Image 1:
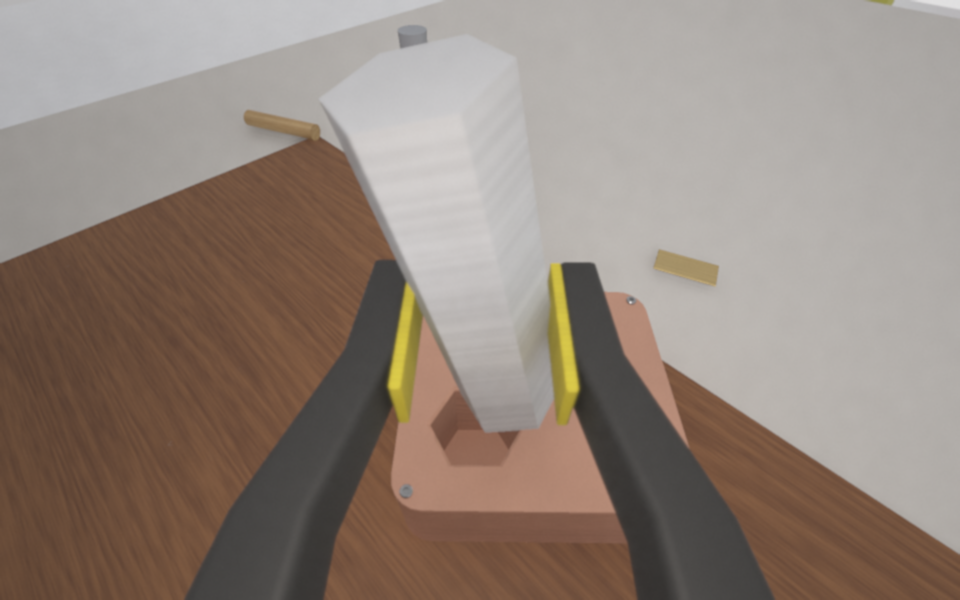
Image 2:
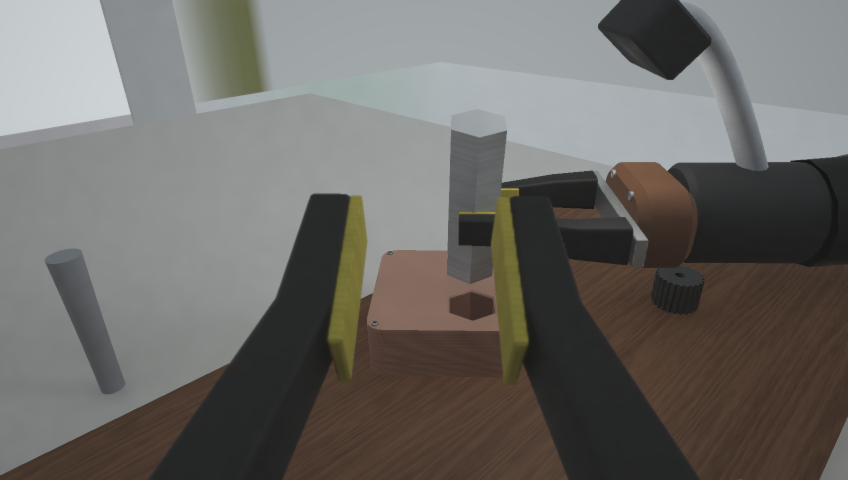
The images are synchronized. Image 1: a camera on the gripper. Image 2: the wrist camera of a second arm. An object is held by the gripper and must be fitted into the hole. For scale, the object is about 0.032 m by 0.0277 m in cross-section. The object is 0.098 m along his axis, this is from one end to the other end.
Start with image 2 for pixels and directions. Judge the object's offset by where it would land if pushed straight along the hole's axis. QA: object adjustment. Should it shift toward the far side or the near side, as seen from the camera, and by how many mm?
Near side, 11 mm
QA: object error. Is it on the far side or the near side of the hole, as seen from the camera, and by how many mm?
Far side, 11 mm
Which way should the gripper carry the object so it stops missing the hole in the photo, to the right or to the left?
It should carry it to the right.
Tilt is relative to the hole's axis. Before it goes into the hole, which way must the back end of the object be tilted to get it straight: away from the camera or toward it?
The back end must be tilted 12° away from the camera.
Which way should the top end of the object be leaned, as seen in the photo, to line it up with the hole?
Left
